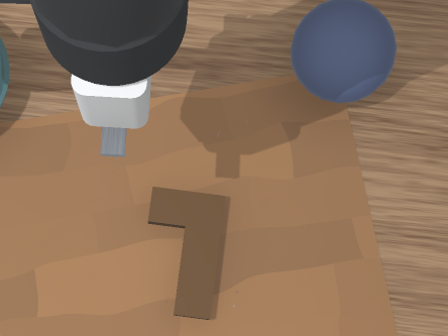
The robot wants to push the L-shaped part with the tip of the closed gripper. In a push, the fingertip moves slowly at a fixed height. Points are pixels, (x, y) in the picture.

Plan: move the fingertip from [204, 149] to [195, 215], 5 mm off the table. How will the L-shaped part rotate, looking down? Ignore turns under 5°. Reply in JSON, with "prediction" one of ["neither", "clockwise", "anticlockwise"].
{"prediction": "neither"}
